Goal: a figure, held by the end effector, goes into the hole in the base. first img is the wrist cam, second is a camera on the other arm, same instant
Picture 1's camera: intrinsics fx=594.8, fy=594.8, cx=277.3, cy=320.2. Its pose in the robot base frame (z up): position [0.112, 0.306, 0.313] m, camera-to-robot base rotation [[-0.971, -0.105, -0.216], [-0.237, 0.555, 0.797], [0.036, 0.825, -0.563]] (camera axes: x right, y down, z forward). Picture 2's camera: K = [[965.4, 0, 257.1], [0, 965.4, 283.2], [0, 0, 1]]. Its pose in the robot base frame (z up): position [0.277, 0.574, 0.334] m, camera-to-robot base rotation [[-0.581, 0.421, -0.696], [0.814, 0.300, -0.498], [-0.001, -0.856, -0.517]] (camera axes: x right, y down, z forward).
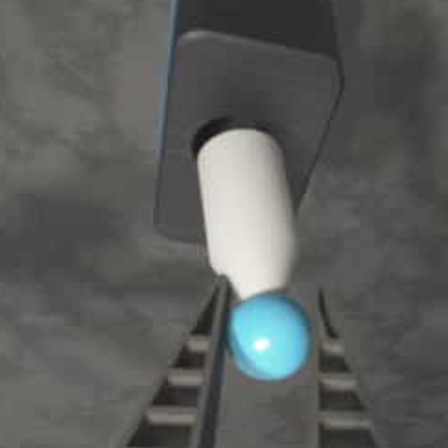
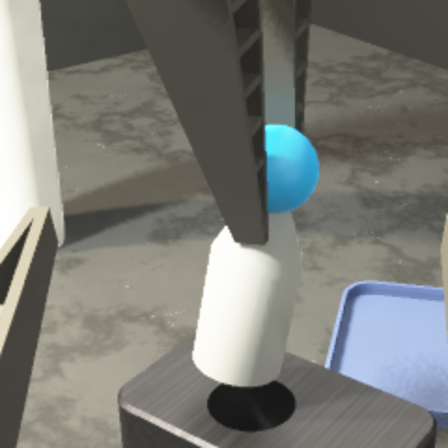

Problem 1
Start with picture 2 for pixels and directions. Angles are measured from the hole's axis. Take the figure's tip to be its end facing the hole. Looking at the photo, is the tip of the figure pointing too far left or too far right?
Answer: It's pointing too far left.
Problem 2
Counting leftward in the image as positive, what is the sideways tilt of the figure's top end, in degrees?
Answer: -10°
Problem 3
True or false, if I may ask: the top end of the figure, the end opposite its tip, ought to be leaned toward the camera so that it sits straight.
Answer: True
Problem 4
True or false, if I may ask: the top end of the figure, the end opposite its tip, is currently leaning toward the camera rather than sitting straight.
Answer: False
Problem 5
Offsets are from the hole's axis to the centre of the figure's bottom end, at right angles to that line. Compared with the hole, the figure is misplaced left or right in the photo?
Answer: Left
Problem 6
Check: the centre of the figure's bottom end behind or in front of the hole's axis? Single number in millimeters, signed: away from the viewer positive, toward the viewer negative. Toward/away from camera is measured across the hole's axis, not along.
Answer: 5.0
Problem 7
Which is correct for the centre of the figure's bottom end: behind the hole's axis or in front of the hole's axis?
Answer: behind
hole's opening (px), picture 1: (231, 150)
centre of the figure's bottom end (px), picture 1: (239, 159)
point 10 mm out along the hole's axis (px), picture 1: (231, 170)
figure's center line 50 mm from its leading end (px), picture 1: (262, 295)
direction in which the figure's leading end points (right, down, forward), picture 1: [-0.16, -0.89, 0.43]
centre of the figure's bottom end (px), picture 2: (236, 362)
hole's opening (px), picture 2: (251, 403)
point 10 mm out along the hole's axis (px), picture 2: (251, 376)
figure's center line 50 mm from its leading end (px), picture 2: (266, 211)
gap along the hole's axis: 11.5 mm
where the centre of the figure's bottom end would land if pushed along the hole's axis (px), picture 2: (237, 393)
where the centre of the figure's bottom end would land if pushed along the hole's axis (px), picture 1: (239, 135)
